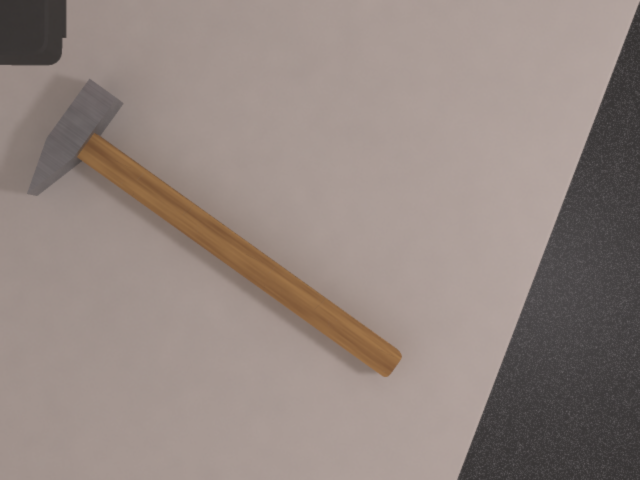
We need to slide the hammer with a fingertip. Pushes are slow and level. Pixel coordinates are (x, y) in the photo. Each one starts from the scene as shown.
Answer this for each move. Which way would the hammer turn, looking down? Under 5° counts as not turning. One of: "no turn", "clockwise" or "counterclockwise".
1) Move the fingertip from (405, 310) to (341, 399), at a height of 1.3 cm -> clockwise
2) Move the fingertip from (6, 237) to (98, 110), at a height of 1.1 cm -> clockwise
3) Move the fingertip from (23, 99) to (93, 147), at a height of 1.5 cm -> no turn
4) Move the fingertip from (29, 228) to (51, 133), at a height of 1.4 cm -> clockwise
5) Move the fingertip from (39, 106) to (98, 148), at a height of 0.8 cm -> no turn
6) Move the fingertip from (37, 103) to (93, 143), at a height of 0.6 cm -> no turn
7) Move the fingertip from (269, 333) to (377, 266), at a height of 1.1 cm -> counterclockwise
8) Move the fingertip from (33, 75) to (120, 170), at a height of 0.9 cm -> no turn
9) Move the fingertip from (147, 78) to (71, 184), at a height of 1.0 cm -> counterclockwise
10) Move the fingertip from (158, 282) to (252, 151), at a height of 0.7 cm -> counterclockwise
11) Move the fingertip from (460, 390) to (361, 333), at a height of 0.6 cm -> no turn
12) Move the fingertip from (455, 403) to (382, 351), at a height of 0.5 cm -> no turn
